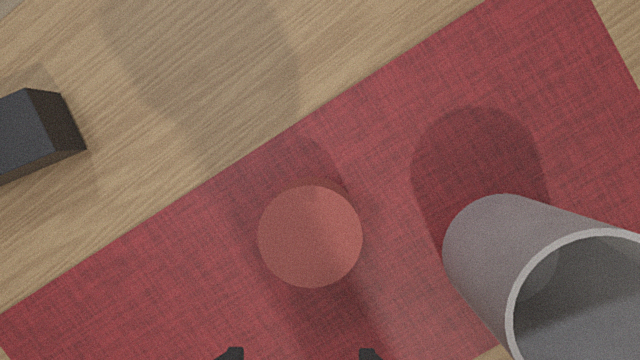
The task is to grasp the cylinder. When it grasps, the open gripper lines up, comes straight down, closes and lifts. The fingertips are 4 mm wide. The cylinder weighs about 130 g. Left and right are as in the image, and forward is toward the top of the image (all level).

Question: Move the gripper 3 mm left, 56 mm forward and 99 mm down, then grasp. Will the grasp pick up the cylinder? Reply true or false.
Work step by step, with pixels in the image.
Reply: Open fingertips: (271, 179) and (341, 179)
Their height above the table: 30 mm
Way in: clear.
The fingers overlap it by 18 mm from their tips.
They meet a corner or a slope.
That's too steep for friction to hold.
Answer: false
